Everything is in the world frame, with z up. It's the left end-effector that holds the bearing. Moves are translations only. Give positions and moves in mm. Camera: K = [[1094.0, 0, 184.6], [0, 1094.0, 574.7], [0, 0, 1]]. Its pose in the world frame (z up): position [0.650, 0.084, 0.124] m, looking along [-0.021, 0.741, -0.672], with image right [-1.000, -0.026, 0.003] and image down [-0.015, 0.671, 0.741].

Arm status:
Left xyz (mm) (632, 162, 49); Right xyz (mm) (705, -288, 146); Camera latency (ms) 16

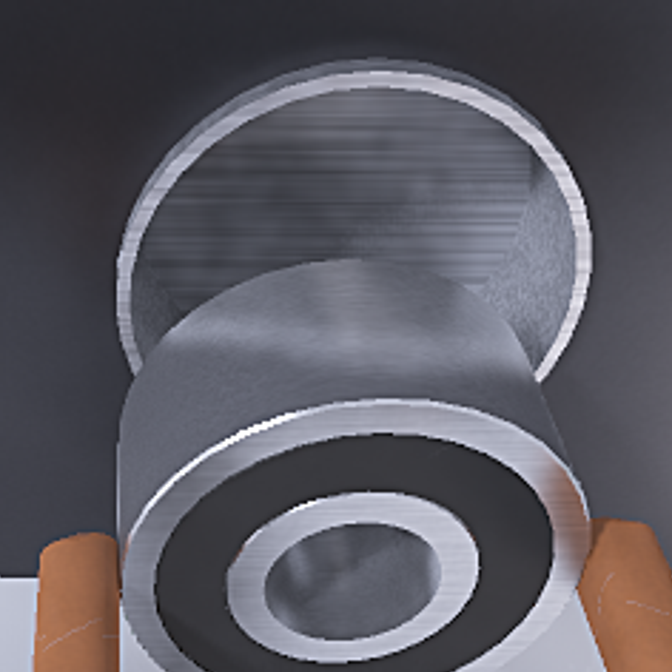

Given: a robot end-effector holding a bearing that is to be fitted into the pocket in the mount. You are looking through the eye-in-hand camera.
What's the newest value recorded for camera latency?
16 ms

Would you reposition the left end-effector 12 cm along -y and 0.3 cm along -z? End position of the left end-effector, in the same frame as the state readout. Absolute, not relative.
(632, 42, 46)

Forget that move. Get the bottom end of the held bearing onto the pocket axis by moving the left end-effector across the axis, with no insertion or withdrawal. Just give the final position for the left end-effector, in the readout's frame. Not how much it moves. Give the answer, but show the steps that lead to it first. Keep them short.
Now at (632, 162, 49)
Move by (-1, -14, 0)
x: 632 - 1 = 631
y: 162 - 14 = 148
z: 49 + 0 = 49
=> (631, 148, 49)
